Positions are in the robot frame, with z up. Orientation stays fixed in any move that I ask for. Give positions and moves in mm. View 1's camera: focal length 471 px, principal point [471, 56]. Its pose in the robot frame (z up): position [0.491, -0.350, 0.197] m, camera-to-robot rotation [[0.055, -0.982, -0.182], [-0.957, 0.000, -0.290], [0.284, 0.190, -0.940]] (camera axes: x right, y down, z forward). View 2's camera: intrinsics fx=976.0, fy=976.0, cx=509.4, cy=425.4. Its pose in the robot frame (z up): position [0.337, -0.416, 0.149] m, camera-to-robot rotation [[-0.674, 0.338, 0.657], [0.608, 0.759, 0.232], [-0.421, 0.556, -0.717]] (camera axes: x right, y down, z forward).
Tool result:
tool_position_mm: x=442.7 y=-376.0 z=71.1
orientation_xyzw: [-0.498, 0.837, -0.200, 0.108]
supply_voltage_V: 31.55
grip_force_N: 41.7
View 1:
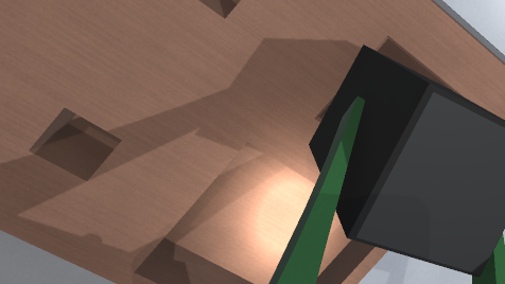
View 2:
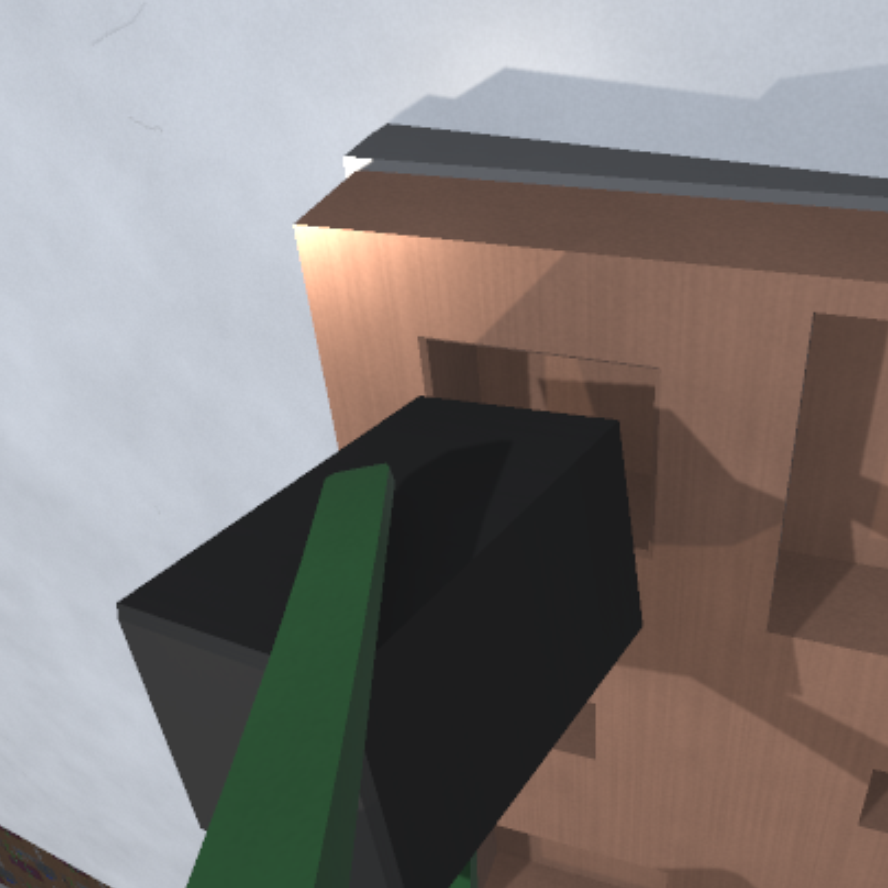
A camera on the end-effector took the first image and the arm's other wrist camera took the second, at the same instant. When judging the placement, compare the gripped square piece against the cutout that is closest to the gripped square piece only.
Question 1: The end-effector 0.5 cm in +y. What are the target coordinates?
x=442.7 y=-371.0 z=71.1
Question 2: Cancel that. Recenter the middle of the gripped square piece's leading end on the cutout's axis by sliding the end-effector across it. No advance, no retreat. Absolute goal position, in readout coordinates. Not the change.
x=441.1 y=-380.2 z=71.3
